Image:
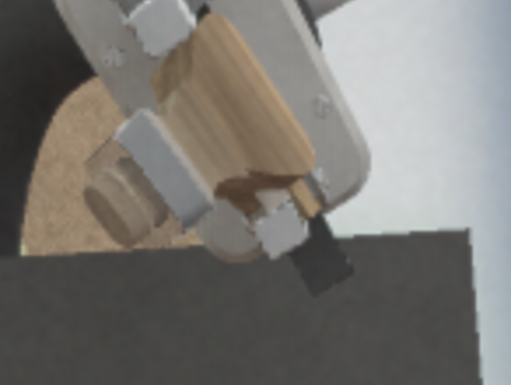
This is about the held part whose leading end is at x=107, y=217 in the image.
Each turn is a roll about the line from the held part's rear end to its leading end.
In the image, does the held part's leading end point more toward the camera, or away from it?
toward
